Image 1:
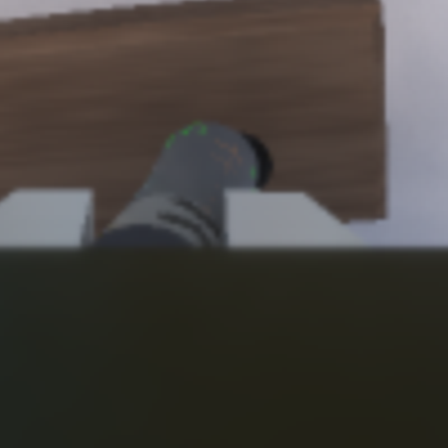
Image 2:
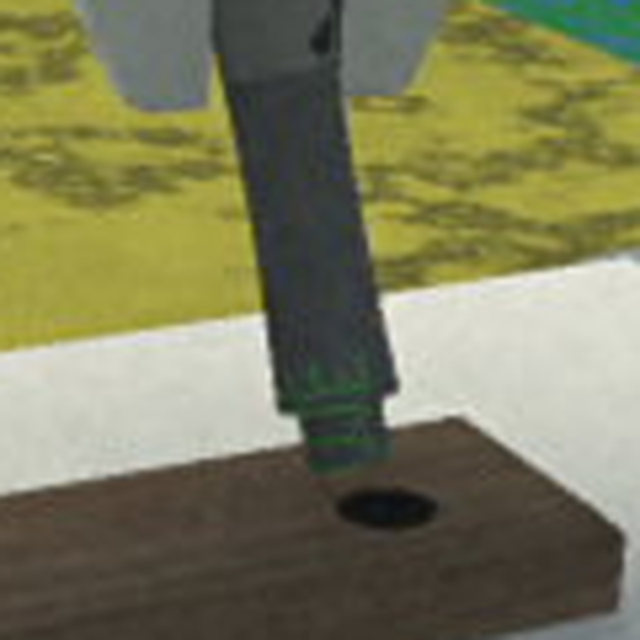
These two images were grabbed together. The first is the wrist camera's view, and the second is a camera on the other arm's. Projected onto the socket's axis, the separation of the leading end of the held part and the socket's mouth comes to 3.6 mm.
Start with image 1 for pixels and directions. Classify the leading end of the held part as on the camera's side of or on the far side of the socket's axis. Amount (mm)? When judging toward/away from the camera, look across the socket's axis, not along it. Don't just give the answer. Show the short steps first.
Image 1: leading end at (213,157), socket at (234,166)
Image 2: leading end at (349,460), socket at (387,508)
Let g be the gap along the axis, d the offset away from image 1's camera, and s the offset to the right in image 1
s ≈ -2.4 mm
In image 1 it looks -1.2 mm out along the axis: 0.44 g + 0.9 d + 0.02 s = -1.2
In image 2 it looks 4.0 mm out along the axis: 0.92 g - 0.35 d + 0.18 s = 4.0
Solving: g = 3.7 mm, d = -3.1 mm
Final answer: Camera's side, 3.1 mm
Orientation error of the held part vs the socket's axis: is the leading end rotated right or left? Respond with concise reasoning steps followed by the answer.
Leading end at (213,157)
30 mm back along its center line: (172,236)
If it were straight, that would be at (218,300)
The difference has a component of 42.3 px left
At about 11.22 px/mm, that's 42.3 / 11.22 = 3.8 mm
Its tail end leans asin(3.8 / 30) = 7° that way, so its leading end points right
Final answer: Right
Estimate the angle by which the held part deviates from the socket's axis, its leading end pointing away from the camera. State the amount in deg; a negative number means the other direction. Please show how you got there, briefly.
Leading end at (213,157)
30 mm back along its center line: (172,236)
If it were straight, that would be at (218,300)
The difference has a component of 60.2 px towards the camera
At about 9.6 px/mm, that's 60.2 / 9.6 = 6.3 mm
Its tail end leans asin(6.3 / 30) = 12° that way, so its leading end points away from the camera
Final answer: 12
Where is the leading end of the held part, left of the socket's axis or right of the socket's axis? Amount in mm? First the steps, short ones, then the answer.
Leading end at (213,157), socket at (234,166)
Gap along the axis ≈ 3.6 mm
Pushed straight in, it lands at (213,144)
Its miss has a component of 19.8 px left
Scale that way ≈ 8.4 px/mm
Offset = 19.8 / 8.4 = 2.4 mm
Final answer: Left, 2.4 mm
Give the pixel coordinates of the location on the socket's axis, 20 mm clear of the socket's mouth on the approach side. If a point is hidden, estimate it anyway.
(240,251)
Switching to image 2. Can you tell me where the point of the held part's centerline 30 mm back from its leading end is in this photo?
(286,106)
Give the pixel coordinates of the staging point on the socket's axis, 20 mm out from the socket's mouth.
(397,284)
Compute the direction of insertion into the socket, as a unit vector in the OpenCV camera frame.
[-0.02, 0.83, 0.56]
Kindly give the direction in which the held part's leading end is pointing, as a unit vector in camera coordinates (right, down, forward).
[0.18, 0.88, 0.43]
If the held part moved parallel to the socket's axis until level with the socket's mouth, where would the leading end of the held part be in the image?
(347,499)
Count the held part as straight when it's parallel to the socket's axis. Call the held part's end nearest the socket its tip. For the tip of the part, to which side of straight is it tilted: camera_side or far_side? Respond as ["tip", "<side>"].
["tip", "camera_side"]
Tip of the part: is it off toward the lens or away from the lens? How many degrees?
Toward the lens, 8°
